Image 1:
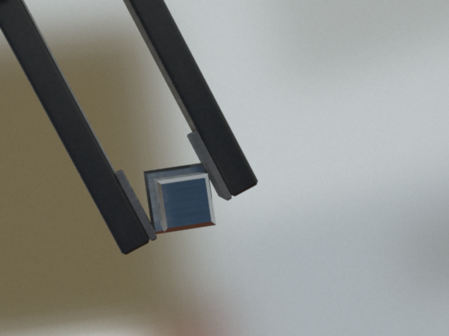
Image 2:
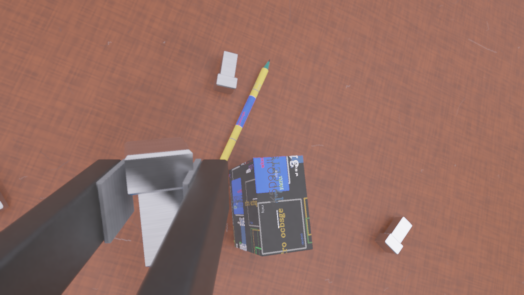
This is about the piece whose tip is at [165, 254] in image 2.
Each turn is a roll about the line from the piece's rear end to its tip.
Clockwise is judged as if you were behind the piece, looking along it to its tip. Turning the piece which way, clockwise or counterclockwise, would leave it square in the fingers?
Clockwise

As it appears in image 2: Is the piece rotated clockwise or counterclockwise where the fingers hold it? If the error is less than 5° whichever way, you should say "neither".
Counterclockwise

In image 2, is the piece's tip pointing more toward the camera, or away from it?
Away

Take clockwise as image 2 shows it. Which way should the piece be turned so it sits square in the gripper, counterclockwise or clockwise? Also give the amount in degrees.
19.7° clockwise

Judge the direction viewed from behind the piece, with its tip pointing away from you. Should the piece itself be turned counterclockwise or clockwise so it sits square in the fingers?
Clockwise
